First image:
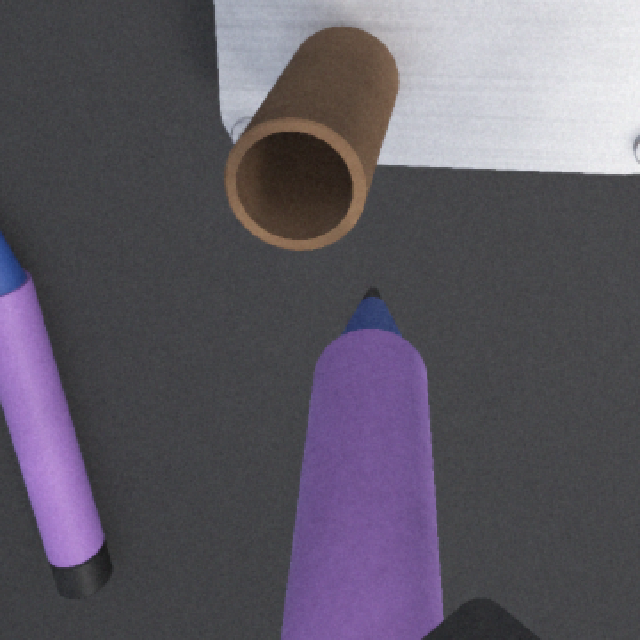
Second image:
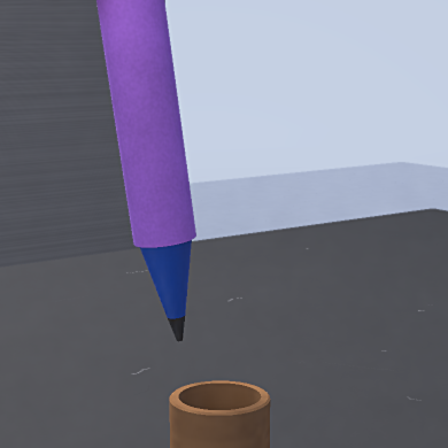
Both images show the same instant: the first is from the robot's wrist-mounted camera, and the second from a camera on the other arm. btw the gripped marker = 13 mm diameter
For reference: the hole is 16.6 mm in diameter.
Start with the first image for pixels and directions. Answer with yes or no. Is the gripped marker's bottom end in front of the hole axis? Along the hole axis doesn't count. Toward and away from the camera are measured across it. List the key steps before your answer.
The first image: leading end at (372, 291), hole at (294, 186)
The second image: leading end at (179, 340), hole at (219, 396)
Let g be the gap along the axis, d the offset away from the first image's camera, and s the offset to the right in the first image
s ≈ 14.9 mm
In the first image it looks 8.3 mm out along the axis: 0.45 g + 0.89 d - 0.1 s = 8.3
In the second image it looks 11.8 mm out along the axis: 0.94 g + 0.27 d + 0.18 s = 11.8
Solving: g = 7.7 mm, d = 7.1 mm
Answer: no
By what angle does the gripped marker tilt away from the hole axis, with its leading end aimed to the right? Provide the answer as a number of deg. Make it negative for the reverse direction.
-5
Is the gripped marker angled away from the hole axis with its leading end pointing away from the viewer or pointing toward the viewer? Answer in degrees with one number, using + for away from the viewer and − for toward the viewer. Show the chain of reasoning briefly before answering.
If it were straight, the gripped marker would be seen about 31° from end-on
It's seen about 27° from end-on
Its back end leans 31 - 27 = 4° toward the viewer, so its leading end points away from the viewer
Answer: +4
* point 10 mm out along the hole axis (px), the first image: (279, 218)
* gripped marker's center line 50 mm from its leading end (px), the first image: (365, 553)
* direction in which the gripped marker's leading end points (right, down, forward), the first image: [-0.01, -0.25, 0.97]
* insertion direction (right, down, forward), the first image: [0.10, -0.31, 0.95]
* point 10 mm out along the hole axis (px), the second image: (219, 348)
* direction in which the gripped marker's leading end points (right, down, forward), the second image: [0.13, 0.95, 0.30]
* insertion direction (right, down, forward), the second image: [0.01, 0.96, 0.28]
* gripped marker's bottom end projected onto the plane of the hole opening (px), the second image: (180, 374)
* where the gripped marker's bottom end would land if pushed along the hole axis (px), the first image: (379, 263)
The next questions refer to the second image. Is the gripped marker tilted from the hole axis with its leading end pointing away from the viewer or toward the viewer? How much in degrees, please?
away, 1°
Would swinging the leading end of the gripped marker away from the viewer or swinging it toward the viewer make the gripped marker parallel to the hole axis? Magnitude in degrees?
toward, 1°
